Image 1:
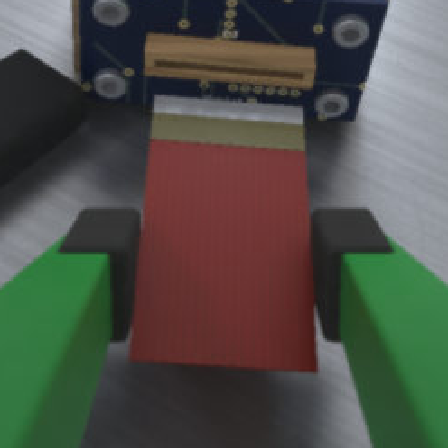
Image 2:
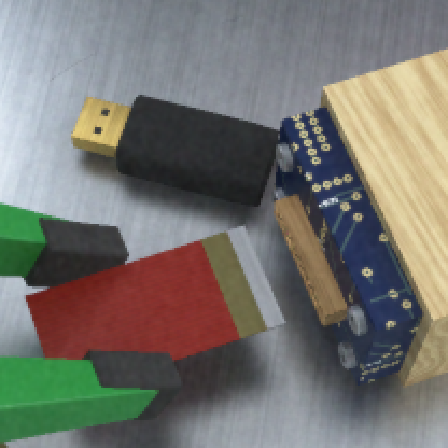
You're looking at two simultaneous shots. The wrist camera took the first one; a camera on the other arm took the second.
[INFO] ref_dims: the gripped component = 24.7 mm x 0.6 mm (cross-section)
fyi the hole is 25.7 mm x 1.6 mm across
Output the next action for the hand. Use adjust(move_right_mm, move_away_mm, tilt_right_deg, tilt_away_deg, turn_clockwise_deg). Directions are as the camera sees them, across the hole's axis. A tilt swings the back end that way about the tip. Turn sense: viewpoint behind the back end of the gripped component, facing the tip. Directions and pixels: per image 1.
adjust(0.0, 0.0, 0, 0, 0)
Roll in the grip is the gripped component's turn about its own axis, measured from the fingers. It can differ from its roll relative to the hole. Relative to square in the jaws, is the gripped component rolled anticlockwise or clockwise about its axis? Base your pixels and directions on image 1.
clockwise
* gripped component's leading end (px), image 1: (228, 102)
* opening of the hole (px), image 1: (229, 71)
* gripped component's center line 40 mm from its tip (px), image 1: (225, 305)
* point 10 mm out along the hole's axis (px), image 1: (228, 111)
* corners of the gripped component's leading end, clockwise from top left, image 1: (157, 95), (300, 107), (299, 109), (157, 97)
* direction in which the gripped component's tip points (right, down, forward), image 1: [0.02, -0.75, 0.66]
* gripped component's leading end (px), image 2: (264, 274)
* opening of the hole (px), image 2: (299, 263)
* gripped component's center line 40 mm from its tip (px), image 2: (84, 332)
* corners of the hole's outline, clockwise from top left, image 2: (277, 211), (321, 312), (320, 316), (277, 215)
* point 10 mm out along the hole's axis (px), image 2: (254, 277)
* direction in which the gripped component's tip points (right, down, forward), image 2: [0.94, -0.32, 0.09]
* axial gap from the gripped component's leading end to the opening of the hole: 7.8 mm
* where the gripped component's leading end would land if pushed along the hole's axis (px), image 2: (299, 263)
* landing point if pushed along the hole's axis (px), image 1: (229, 71)
